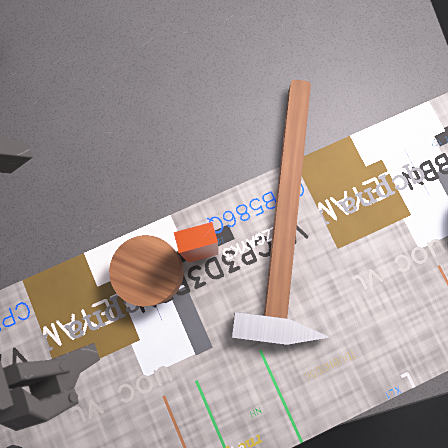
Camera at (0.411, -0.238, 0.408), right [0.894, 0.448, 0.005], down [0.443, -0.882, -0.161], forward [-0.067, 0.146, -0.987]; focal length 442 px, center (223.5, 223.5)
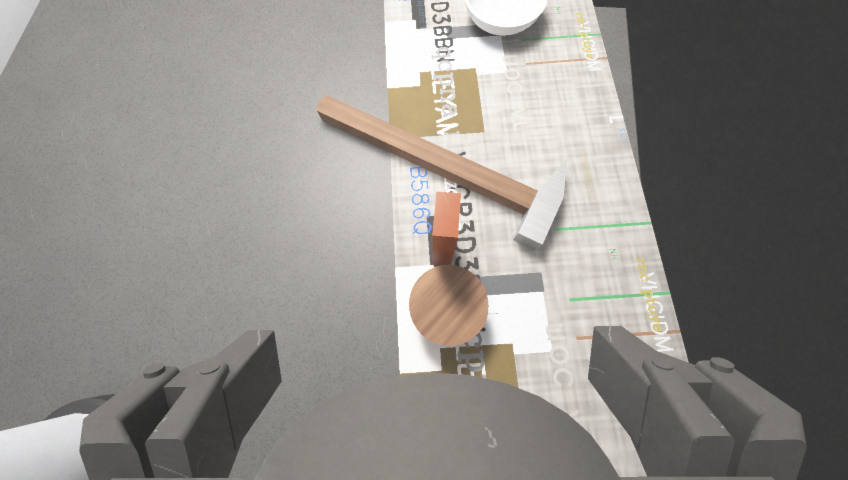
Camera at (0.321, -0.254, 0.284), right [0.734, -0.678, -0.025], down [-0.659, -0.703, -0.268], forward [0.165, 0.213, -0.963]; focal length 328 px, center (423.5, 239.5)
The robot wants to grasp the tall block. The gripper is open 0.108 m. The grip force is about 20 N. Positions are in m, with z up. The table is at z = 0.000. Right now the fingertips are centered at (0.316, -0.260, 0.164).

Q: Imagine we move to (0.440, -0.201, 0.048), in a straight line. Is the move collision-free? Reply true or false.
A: false

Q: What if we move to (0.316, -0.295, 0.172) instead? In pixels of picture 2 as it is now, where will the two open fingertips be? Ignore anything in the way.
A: (333, 448) and (696, 447)

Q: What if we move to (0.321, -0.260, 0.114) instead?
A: (331, 342) and (550, 339)
